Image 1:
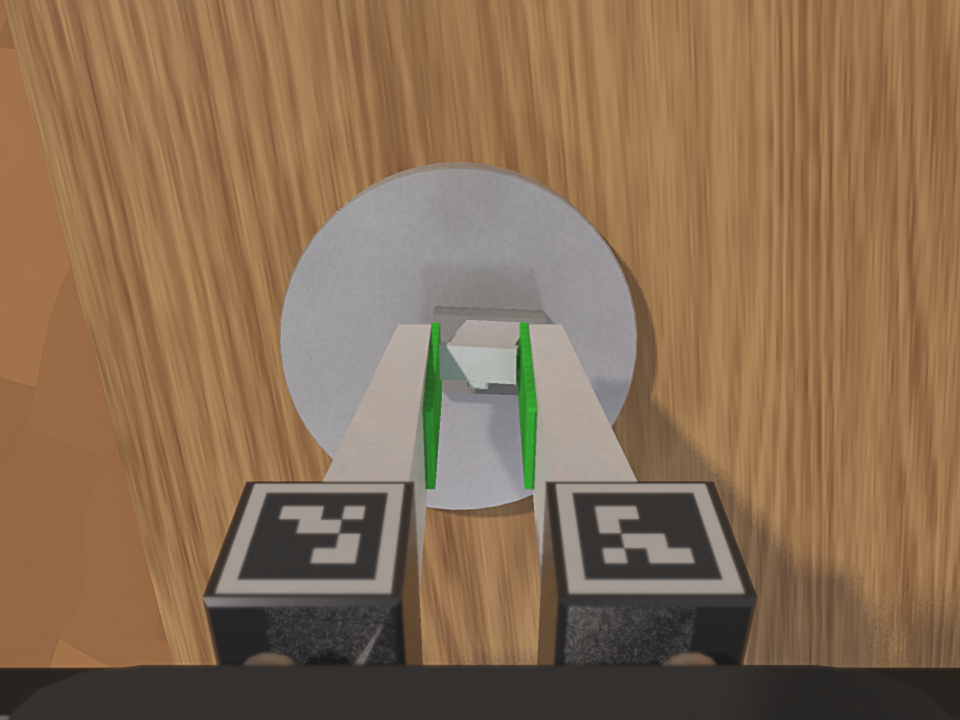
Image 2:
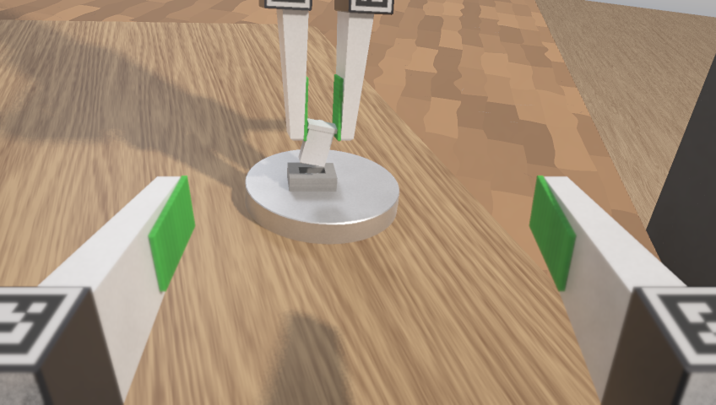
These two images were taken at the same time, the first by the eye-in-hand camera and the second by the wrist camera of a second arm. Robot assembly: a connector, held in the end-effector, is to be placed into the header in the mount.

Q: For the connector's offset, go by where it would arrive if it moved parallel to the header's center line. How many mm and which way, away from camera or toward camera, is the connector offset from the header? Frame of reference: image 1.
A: 5.8 mm toward the camera.
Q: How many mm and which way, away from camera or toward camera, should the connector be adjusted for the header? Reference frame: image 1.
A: 5.8 mm away from the camera.
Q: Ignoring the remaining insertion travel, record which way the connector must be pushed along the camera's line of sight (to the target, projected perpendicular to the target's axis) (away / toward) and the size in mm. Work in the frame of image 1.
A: Away, 5.8 mm
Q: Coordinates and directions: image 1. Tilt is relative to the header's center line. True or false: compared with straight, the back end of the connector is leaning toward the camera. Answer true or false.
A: true
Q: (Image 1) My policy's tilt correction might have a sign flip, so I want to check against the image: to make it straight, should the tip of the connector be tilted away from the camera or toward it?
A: The tip should be tilted toward the camera.
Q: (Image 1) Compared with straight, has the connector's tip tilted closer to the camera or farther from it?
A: Farther from the camera.
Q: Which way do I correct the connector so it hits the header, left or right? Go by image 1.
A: left
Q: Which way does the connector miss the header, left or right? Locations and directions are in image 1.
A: right
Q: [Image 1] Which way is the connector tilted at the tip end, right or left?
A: Right
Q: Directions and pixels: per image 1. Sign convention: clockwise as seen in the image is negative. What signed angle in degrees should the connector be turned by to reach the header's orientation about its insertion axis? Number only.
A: -2
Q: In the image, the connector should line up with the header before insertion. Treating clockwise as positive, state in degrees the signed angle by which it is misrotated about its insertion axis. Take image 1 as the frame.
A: -2°
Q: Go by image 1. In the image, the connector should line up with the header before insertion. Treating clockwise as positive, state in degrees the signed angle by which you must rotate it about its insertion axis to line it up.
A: +2°
